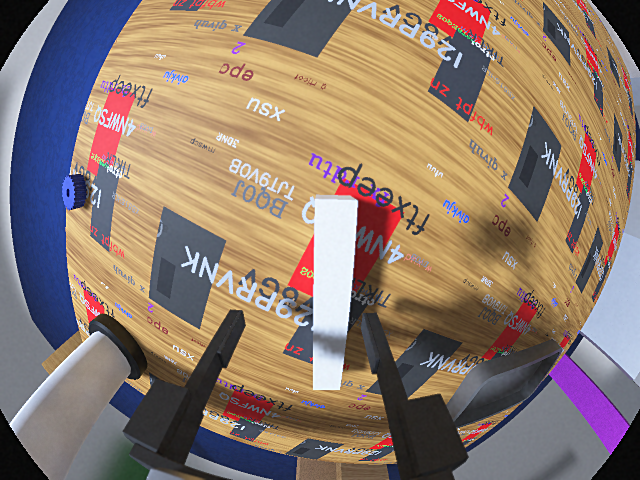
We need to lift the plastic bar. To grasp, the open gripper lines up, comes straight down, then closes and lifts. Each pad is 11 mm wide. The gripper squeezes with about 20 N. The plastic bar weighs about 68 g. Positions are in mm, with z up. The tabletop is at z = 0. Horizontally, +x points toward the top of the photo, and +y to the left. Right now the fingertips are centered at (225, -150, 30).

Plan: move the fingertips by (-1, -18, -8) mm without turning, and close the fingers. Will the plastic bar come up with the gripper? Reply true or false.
true

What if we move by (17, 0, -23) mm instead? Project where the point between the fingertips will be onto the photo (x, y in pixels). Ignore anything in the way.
(303, 277)
